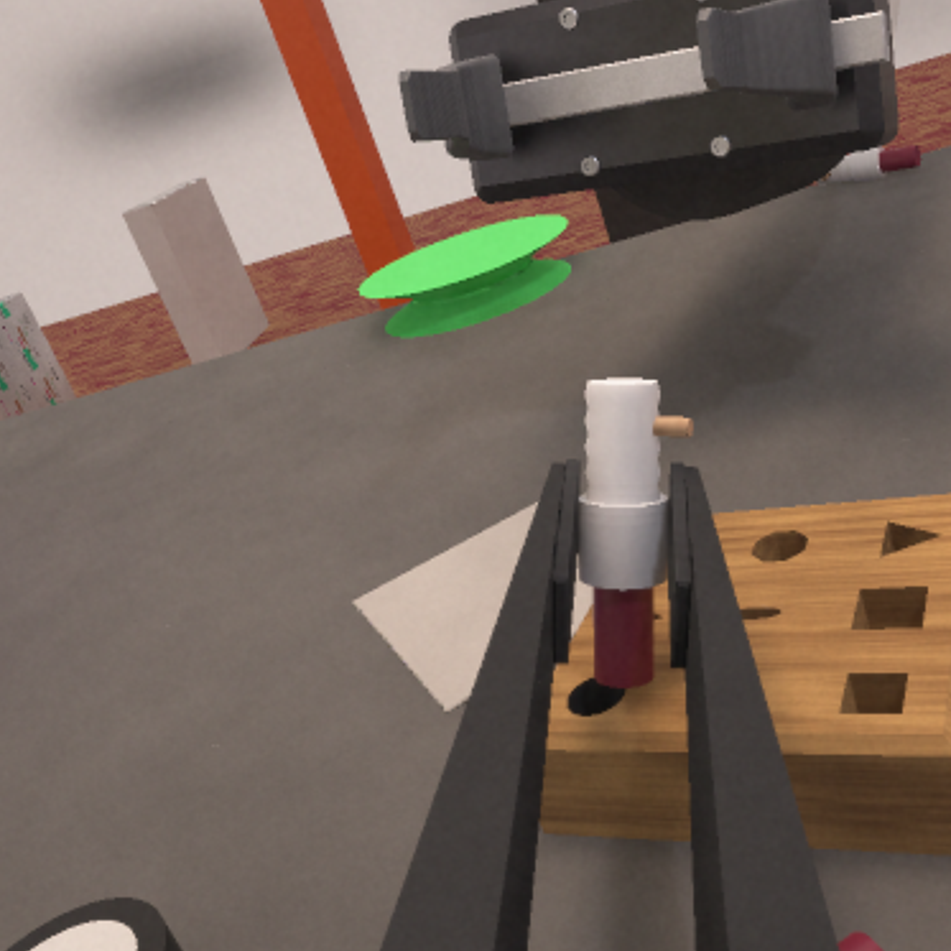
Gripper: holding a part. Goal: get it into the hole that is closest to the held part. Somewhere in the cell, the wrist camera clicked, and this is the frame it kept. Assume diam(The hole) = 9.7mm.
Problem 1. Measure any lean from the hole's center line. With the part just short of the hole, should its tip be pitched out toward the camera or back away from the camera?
Back away from the camera
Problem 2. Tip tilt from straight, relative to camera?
13° toward the camera.
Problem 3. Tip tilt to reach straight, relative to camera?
13° away from the camera.
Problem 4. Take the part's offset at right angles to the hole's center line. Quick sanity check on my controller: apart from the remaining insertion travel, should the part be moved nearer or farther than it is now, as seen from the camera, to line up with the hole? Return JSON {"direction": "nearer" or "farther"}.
{"direction": "farther"}
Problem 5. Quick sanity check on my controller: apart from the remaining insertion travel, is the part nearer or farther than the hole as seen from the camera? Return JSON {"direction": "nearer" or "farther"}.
{"direction": "nearer"}
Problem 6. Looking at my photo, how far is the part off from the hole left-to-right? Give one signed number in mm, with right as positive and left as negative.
+5.0 mm
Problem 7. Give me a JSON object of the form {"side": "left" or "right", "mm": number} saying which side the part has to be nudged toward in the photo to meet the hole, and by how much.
{"side": "left", "mm": 5.0}
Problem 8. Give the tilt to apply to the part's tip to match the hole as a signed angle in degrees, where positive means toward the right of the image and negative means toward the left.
+19°
